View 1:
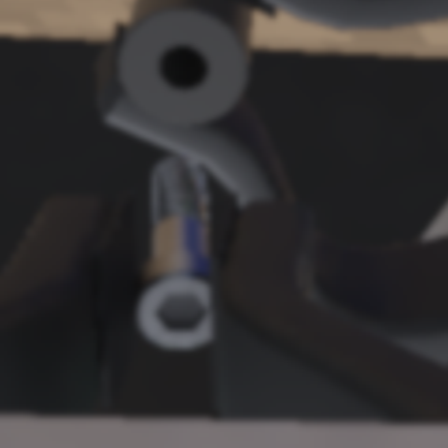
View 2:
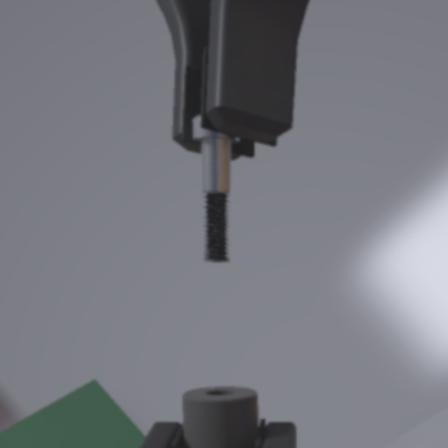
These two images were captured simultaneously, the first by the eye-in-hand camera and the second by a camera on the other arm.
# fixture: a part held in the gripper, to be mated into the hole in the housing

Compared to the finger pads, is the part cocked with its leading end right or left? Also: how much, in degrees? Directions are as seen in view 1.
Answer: left, 8°
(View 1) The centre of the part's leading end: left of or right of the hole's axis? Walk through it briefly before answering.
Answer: Leading end at (179, 176), hole at (183, 67)
Gap along the axis ≈ 29.0 mm
Pushed straight in, it lands at (198, 72)
Its miss has a component of 15.3 px right
Scale that way ≈ 7.63 px/mm
Offset = 15.3 / 7.63 = 2.0 mm
Answer: right
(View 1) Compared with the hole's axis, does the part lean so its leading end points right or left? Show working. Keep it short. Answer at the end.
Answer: Leading end at (179, 176)
20 mm back along its center line: (180, 268)
If it were straight, that would be at (163, 268)
The difference has a component of 17.1 px right
At about 9.76 px/mm, that's 17.1 / 9.76 = 1.8 mm
Its tail end leans asin(1.8 / 20) = 5° that way, so its leading end points left
Answer: left
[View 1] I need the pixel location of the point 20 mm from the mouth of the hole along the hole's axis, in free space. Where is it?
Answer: (169, 136)
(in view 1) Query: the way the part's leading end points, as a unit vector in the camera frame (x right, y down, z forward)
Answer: [-0.15, -0.47, 0.87]
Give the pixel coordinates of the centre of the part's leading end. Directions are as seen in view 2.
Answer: (216, 261)
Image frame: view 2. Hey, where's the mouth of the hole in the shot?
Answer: (220, 392)
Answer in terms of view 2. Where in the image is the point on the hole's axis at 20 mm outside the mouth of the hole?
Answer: (217, 303)
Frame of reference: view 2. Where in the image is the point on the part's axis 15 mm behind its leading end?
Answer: (216, 187)
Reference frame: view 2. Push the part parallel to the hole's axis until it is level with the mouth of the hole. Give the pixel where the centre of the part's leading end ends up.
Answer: (220, 394)
